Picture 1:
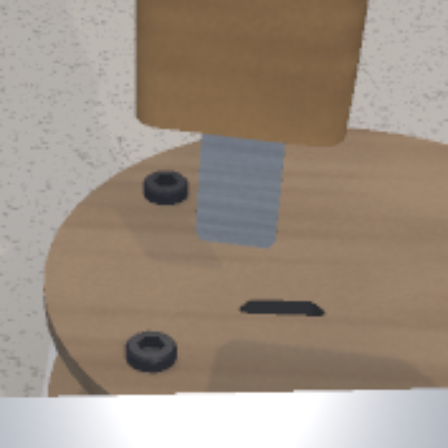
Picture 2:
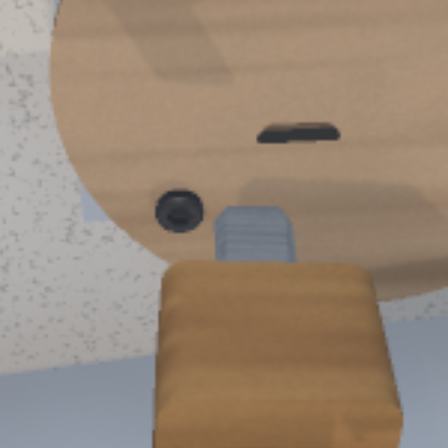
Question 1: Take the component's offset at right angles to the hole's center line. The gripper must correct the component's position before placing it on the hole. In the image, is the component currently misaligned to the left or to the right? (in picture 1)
To the left

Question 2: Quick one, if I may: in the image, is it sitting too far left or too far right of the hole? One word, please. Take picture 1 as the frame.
left

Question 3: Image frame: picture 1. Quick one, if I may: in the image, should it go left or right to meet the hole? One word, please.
right

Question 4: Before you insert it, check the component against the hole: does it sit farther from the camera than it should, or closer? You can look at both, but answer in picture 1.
Closer

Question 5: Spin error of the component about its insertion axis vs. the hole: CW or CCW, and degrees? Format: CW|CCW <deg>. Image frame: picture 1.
CW 7

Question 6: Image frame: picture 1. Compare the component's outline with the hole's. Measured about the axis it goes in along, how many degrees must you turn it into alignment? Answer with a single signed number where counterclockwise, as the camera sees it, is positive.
+7 degrees
